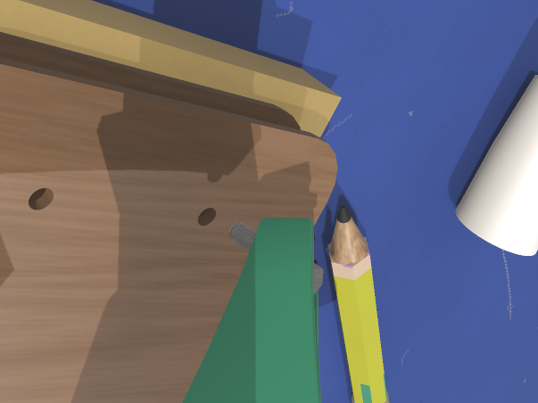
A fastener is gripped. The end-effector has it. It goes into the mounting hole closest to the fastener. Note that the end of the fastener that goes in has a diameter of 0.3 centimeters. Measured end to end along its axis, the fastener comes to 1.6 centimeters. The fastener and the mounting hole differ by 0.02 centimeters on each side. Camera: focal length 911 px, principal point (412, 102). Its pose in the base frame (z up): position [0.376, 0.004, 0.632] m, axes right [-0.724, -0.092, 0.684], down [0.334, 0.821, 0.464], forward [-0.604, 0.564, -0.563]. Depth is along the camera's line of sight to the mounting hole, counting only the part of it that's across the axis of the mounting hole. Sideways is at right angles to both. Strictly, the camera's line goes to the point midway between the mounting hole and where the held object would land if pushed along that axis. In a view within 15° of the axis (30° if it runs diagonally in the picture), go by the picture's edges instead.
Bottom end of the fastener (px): (235, 230)
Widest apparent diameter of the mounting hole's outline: 22 px
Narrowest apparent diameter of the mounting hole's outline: 14 px
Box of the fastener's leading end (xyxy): [228, 221, 243, 238]
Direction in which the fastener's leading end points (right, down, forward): [-0.76, -0.41, 0.50]
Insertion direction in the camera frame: [-0.68, -0.46, 0.56]
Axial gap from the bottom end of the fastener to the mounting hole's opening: 7 mm
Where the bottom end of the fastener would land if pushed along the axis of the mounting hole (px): (210, 206)
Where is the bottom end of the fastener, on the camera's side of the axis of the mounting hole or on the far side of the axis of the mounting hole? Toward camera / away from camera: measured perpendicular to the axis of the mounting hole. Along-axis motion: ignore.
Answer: Camera's side
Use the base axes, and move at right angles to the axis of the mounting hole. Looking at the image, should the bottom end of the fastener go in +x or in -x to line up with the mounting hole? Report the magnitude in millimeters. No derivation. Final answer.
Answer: 1 mm +x
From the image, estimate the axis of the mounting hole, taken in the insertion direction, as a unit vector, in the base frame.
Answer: [0.00, 0.00, -1.00]
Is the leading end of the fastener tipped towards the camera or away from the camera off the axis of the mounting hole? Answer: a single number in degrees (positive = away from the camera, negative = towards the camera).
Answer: -2
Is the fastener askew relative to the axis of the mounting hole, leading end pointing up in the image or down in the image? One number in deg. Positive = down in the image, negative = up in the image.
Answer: 6
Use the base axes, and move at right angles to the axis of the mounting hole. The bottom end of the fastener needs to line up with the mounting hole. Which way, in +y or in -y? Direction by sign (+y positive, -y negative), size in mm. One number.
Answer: 2
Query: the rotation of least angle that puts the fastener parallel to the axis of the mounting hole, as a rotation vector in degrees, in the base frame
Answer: [-1, 6, 0]
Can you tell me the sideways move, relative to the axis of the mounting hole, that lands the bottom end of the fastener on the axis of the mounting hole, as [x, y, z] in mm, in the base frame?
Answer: [0.7, 1.9, 0.0]
